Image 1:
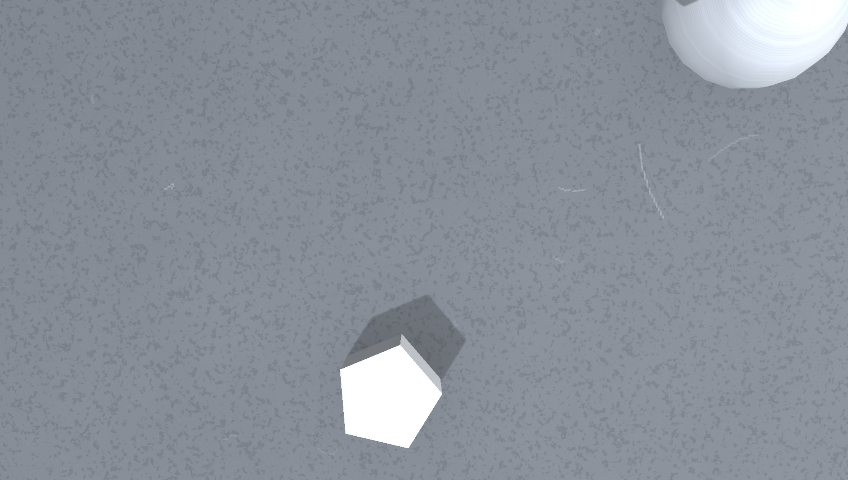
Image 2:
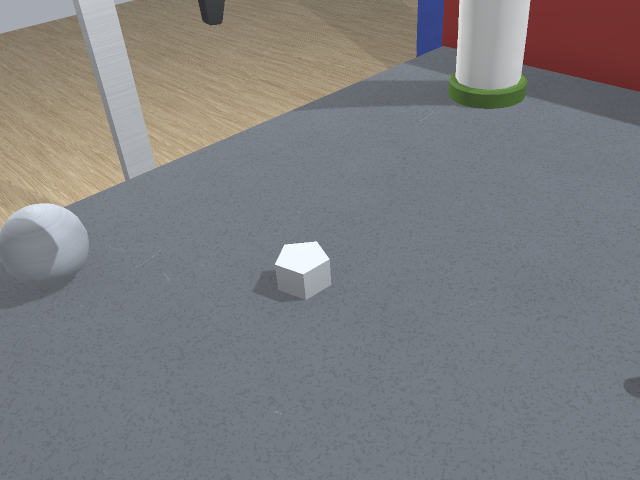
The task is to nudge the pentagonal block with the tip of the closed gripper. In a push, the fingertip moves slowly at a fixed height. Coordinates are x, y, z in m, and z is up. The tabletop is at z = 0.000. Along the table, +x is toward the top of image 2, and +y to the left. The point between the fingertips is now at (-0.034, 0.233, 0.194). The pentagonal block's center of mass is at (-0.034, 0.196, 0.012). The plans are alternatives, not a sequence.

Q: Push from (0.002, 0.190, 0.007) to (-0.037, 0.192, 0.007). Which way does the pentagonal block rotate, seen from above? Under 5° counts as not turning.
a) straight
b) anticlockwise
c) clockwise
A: c

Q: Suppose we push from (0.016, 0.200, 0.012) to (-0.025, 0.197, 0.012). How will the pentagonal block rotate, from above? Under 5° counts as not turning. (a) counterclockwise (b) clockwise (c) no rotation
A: c

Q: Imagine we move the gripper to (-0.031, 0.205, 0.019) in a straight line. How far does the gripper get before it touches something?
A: About 0.172 m
